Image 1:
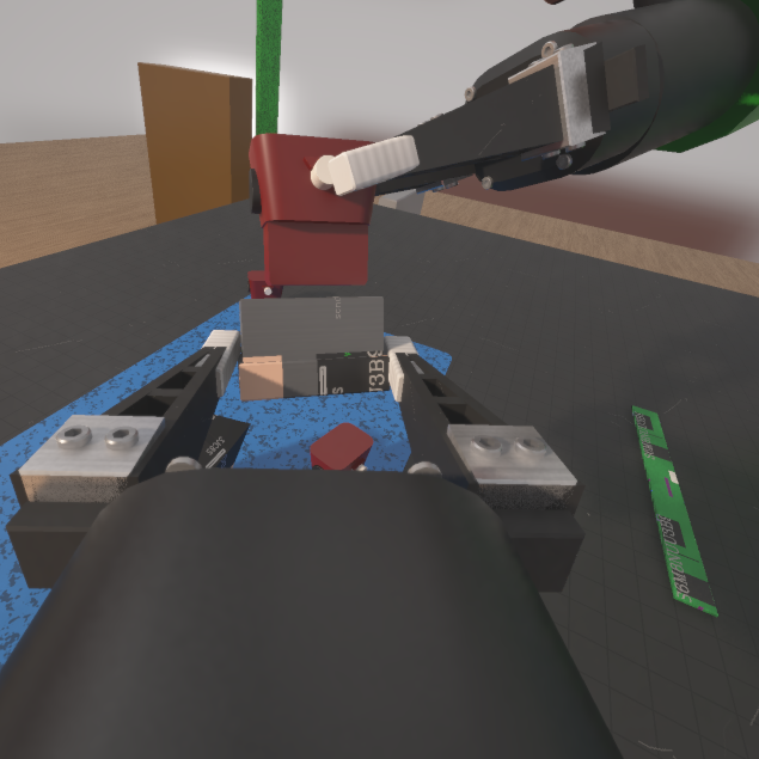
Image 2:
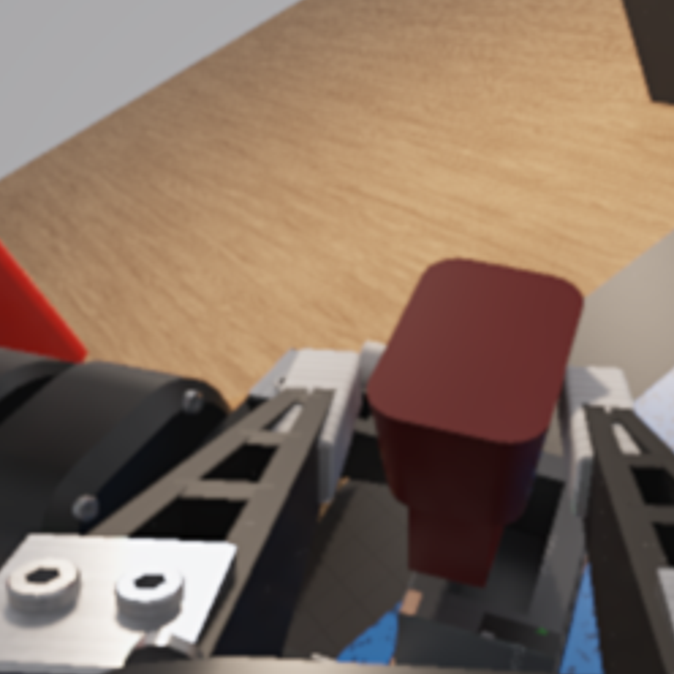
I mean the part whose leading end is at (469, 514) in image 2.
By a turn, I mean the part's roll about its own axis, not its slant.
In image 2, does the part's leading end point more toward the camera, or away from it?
Away
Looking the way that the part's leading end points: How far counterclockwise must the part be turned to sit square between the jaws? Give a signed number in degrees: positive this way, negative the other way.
13
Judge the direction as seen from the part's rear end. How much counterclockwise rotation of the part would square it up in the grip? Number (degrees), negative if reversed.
13
